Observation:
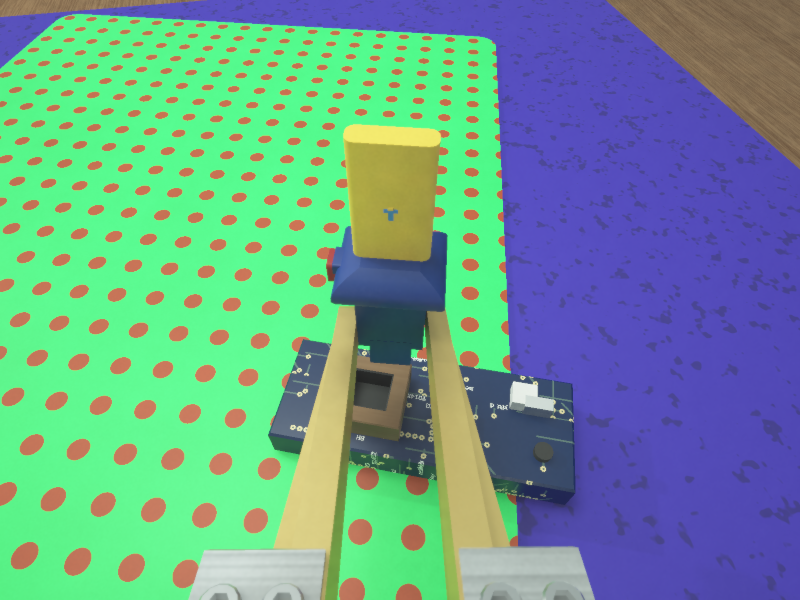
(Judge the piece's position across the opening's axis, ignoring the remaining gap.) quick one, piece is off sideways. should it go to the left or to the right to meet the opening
to the left
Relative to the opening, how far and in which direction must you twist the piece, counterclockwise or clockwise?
Twist it 5.8° clockwise.
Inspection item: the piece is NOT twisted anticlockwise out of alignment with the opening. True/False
False
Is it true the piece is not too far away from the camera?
Yes
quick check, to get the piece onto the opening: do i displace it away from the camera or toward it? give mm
away from the camera, 2.0 mm
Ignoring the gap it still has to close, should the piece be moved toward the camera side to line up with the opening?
No
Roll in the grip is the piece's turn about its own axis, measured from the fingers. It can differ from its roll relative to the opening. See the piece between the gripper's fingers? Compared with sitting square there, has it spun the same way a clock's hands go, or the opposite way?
It has spun the same way as a clock's hands, by 5.3°.
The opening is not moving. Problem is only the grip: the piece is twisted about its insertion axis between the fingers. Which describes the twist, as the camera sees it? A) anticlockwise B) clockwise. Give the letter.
B
